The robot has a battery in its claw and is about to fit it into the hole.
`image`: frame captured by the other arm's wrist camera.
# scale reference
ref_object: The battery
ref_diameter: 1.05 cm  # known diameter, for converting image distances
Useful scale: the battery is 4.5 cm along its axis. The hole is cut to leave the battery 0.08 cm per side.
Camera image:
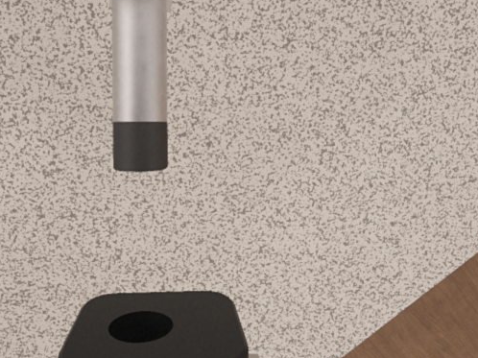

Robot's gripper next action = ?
Shift the battery 2.4 mm toward the camera. Then push it straight in.
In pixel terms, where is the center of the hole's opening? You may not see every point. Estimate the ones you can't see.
(141, 325)
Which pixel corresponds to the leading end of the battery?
(140, 169)
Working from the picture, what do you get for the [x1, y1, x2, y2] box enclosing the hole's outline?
[108, 310, 173, 343]
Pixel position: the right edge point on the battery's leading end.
(166, 168)
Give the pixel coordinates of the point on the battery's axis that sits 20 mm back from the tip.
(139, 65)
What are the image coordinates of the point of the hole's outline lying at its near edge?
(141, 342)
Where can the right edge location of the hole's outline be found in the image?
(173, 323)
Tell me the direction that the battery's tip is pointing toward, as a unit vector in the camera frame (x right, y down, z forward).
[0.01, 1.00, 0.01]
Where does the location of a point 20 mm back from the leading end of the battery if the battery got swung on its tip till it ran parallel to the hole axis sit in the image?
(139, 65)
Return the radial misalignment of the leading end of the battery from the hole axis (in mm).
2.4
